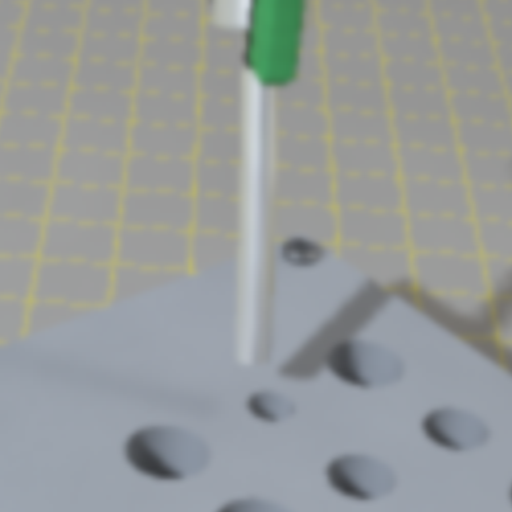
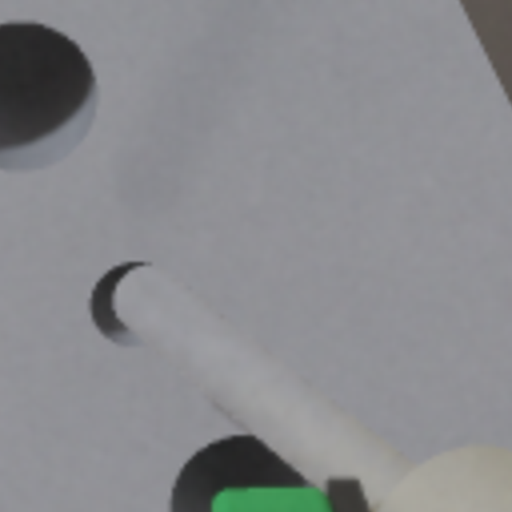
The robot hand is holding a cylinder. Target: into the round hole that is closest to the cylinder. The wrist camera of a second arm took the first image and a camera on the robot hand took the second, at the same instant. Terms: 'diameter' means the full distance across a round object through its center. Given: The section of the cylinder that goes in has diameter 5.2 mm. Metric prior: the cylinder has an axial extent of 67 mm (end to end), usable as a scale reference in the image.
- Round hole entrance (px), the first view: [270, 406]
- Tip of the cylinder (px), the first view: [253, 359]
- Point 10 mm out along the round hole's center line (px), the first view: [278, 351]
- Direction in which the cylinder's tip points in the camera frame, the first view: [0.00, 0.97, 0.25]
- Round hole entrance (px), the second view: [134, 304]
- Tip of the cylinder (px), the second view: [144, 297]
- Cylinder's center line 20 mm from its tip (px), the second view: [256, 388]
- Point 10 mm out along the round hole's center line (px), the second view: [143, 347]
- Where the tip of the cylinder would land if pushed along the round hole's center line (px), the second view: [137, 261]
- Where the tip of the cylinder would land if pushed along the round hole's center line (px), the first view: [246, 406]
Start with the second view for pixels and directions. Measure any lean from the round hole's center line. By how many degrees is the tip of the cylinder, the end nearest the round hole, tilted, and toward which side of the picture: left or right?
19.0° to the left
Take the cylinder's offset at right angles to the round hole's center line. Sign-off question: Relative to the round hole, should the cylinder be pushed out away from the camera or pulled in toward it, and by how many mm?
Out away from the camera, 3.5 mm
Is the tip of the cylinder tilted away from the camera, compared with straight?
No
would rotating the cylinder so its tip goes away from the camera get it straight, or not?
yes
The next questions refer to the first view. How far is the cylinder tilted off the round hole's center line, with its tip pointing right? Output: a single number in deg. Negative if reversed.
5.2
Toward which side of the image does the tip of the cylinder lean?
Right
